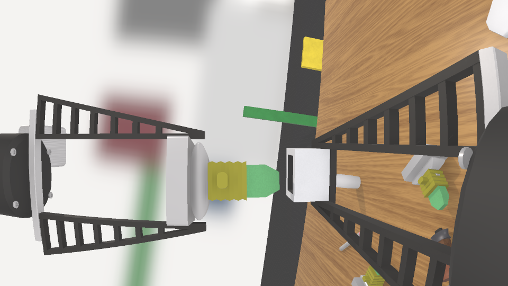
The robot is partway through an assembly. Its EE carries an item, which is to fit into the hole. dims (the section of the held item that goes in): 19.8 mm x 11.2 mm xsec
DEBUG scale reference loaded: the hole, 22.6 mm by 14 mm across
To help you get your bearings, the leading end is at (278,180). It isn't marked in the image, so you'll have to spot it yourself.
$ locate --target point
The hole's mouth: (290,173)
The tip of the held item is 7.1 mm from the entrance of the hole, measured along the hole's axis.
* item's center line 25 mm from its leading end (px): (238,181)
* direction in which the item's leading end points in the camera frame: [0.99, 0.00, 0.10]
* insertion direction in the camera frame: [0.99, 0.00, 0.10]
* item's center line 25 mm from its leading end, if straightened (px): (238,181)
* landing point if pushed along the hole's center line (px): (289,180)

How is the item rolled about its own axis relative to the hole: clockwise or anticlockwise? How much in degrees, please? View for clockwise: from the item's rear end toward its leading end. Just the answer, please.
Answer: 10.6° anticlockwise

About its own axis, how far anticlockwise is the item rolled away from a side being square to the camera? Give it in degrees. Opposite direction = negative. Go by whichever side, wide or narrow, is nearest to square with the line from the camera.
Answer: 2.2

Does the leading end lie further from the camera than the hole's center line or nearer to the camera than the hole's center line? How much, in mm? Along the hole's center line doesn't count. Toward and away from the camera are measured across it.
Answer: Hard to tell from this view: probably between 4.0 mm nearer and 8.0 mm further. I'd look again from closer, or from another side.

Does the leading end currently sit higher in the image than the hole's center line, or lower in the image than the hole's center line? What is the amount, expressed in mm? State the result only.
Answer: 4.3 mm lower

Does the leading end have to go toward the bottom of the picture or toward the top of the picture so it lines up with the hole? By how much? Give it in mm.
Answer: 4.3 mm up
